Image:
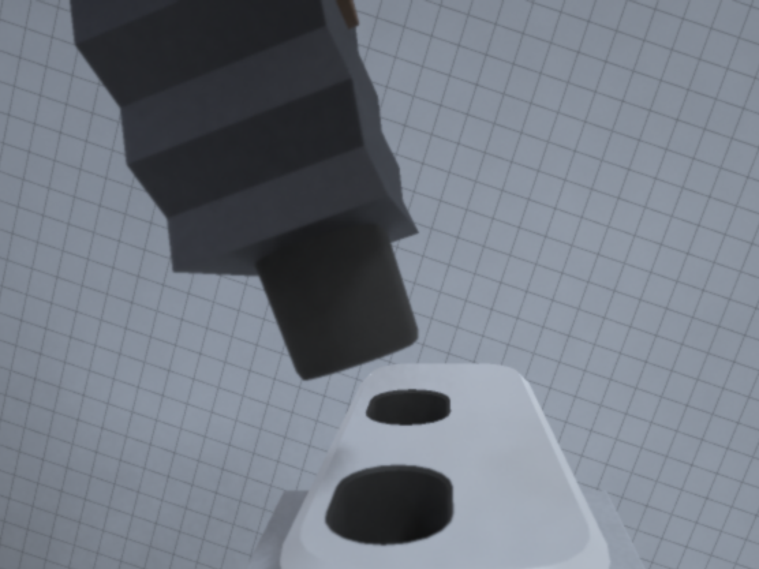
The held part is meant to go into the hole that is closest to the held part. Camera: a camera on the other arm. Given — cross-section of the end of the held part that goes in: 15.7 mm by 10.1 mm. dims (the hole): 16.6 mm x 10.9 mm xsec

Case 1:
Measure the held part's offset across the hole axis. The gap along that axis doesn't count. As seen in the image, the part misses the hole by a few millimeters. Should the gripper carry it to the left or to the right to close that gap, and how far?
To the right, 2 mm
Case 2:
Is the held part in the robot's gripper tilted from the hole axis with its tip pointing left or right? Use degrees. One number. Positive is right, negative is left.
16.5
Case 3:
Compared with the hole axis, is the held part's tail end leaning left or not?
Yes
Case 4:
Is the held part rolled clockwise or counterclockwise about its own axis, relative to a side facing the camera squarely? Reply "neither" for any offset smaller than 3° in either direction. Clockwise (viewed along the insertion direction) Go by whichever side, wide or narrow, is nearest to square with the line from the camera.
Clockwise
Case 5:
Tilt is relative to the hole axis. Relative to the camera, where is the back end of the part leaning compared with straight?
Away from the camera
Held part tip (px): [363, 357]
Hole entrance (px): [392, 499]
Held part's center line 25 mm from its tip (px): [249, 31]
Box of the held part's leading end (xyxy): [303, 338, 418, 380]
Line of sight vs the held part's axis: 86.8°
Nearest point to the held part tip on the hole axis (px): [386, 357]
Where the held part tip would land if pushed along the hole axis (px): [372, 499]
